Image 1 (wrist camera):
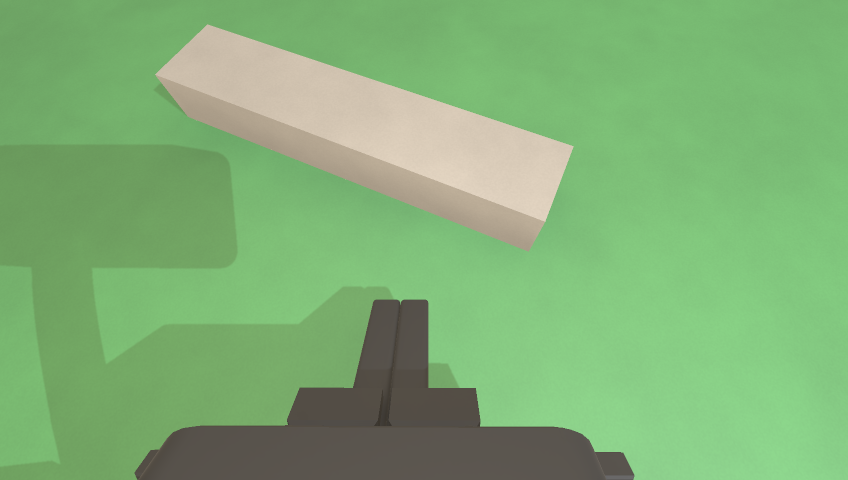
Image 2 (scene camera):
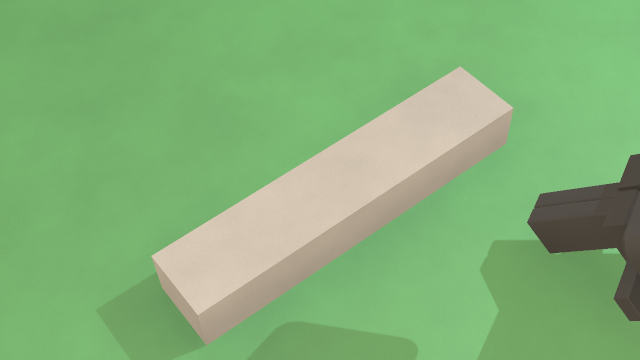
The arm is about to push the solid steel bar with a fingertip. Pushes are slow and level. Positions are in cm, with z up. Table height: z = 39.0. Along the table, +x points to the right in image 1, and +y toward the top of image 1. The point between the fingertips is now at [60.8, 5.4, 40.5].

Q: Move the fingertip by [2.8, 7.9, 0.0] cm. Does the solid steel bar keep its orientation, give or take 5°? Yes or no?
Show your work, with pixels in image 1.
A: The push goes from [401, 323] to [472, 140].
In image 1, it goes mostly up.
The center of mass is at [356, 129].
The push's line passes right of the center of mass.
Pushing up, right of the center of mass, turns it counterclockwise.
Answer: No

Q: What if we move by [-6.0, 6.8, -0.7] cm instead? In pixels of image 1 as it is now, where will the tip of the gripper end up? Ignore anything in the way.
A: [269, 172]
